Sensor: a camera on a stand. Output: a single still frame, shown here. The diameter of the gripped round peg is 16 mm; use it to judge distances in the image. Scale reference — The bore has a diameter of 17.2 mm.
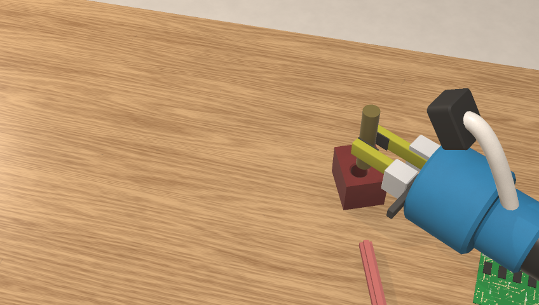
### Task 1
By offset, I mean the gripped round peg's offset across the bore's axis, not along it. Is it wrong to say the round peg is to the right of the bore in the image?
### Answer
No
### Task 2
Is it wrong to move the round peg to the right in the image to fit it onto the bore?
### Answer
Yes
